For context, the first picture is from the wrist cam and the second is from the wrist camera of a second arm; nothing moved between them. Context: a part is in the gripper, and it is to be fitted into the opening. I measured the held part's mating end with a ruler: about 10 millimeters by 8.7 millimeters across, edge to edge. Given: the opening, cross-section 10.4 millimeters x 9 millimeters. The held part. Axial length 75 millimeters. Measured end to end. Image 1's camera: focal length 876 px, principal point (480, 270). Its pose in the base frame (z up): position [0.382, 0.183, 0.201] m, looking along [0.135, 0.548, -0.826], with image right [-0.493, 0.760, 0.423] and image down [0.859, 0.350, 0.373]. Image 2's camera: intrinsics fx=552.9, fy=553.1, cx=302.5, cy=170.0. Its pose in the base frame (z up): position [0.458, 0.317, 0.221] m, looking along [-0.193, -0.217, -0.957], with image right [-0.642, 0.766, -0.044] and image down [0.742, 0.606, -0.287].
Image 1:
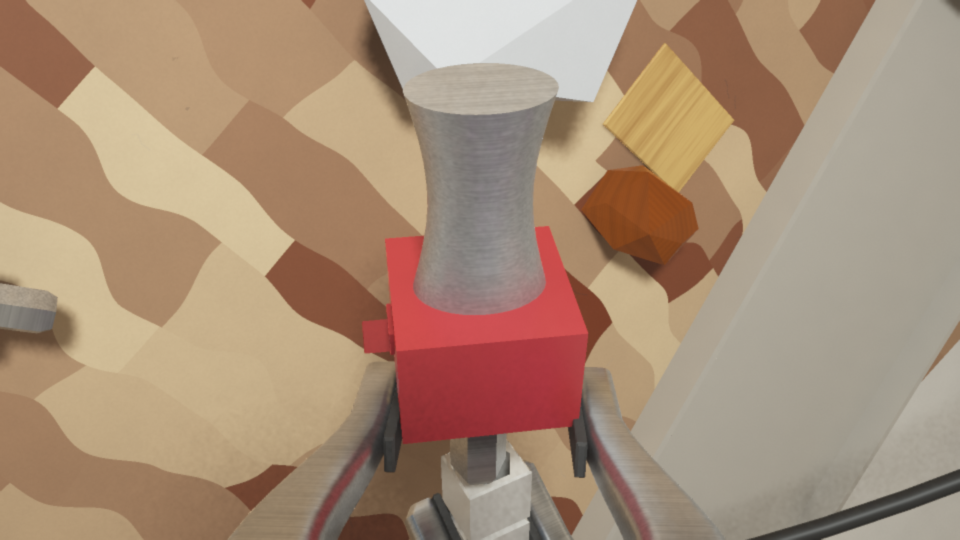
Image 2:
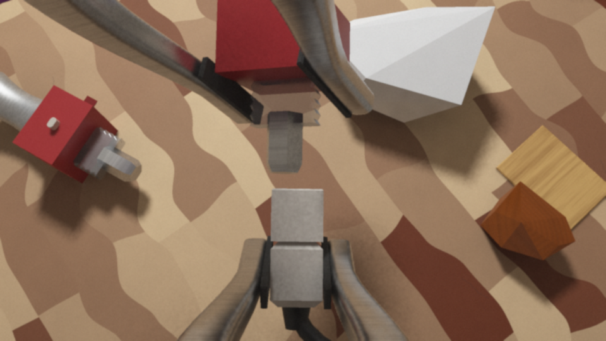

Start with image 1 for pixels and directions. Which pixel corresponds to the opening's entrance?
(486, 463)
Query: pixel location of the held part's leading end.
(478, 469)
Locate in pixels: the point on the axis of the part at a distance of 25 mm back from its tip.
(478, 369)
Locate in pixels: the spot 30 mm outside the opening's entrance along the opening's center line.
(486, 344)
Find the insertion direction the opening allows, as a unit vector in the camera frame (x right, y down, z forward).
[0.00, 0.80, 0.60]
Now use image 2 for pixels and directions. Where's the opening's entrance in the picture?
(297, 189)
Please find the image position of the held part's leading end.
(283, 172)
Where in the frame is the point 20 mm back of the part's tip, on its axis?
(285, 96)
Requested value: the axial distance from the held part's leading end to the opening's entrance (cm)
0.42
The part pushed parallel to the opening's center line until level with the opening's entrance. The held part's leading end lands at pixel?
(283, 188)
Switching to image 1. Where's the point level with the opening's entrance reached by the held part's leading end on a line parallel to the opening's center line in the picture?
(478, 484)
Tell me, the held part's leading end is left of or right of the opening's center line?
Left
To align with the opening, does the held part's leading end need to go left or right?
Right
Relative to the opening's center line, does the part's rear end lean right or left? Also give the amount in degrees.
1 degree right
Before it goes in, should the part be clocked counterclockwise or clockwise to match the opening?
counterclockwise
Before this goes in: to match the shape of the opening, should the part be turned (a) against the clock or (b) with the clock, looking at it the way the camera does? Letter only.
a
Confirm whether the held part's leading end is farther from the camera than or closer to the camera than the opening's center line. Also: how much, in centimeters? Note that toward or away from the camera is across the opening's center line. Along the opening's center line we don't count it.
0.50 cm closer
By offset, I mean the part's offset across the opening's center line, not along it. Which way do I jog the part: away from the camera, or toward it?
away
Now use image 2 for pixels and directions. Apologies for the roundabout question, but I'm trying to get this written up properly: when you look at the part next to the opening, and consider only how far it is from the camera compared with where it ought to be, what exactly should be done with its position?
Move it farther from the camera
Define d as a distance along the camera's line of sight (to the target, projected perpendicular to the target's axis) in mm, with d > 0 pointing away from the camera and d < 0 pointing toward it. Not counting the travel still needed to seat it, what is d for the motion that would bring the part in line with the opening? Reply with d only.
3.6
